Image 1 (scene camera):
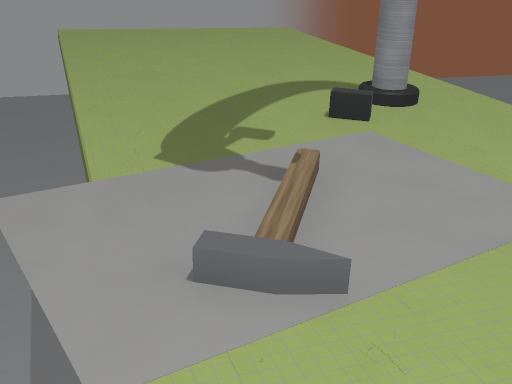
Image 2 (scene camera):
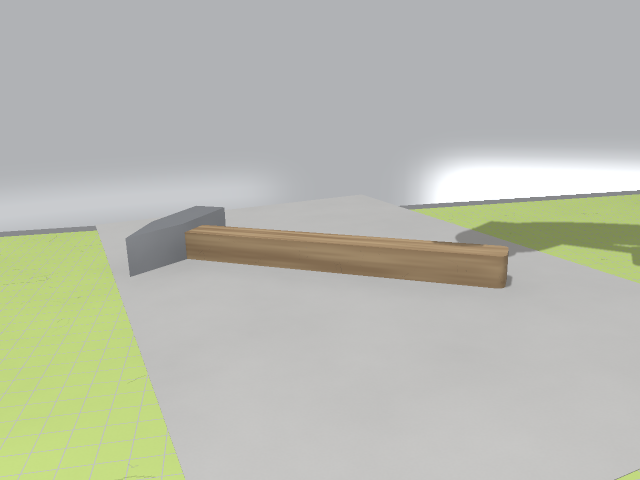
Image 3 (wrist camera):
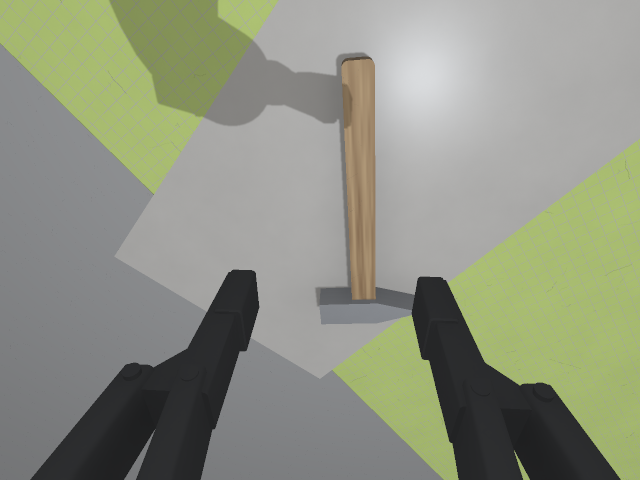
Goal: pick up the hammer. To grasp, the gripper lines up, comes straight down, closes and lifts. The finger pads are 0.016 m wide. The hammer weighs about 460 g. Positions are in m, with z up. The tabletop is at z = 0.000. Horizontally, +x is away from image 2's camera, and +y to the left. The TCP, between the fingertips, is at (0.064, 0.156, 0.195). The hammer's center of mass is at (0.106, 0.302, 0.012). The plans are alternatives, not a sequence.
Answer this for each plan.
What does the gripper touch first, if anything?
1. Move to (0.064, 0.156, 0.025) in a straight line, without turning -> Nothing
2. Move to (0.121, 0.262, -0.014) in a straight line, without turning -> The hammer
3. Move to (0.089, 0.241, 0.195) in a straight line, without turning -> Nothing
